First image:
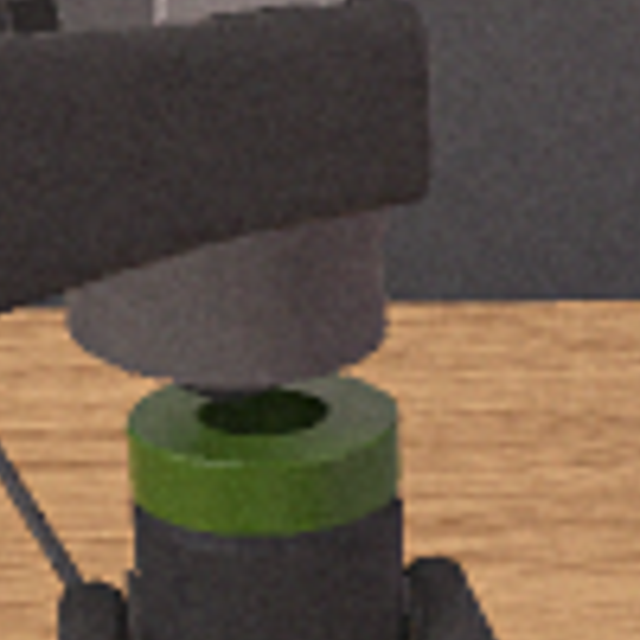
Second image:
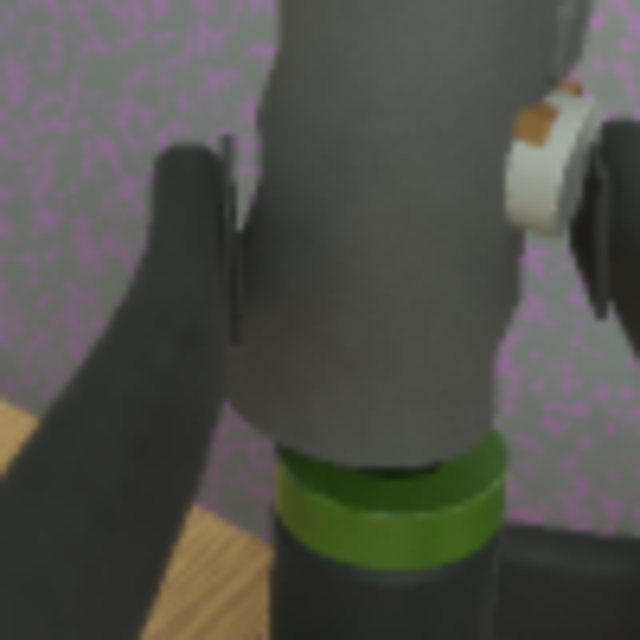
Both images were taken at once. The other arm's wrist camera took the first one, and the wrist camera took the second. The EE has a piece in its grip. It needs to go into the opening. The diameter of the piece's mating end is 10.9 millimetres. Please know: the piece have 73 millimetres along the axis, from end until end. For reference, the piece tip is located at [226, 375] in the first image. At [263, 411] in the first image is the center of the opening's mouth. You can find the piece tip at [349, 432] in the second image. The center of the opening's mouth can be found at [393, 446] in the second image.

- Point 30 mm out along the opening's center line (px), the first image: [251, 81]
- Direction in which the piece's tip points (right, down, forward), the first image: [-0.03, 0.86, 0.52]
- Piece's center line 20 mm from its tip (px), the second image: [379, 269]
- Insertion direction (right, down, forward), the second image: [-0.07, 0.91, 0.41]
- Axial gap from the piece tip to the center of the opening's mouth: 2.3 mm
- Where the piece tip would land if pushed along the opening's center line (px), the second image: [348, 450]
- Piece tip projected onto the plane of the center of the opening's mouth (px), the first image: [227, 398]

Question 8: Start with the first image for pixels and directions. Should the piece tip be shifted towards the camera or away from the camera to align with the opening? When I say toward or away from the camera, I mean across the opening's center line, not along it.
Towards

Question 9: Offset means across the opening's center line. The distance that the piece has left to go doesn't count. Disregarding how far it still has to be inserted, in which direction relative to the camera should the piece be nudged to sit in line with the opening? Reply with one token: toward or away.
toward

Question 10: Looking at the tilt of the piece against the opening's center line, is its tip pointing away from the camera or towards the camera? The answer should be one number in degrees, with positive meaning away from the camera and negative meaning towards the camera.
5.2

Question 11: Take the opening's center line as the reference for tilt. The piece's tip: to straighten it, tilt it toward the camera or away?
Toward, by 5.2°.

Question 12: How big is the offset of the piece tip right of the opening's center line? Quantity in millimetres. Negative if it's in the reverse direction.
-3.3

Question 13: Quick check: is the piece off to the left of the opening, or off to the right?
It's off to the left.

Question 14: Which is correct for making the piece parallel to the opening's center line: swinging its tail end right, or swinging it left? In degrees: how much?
3.0 deg left
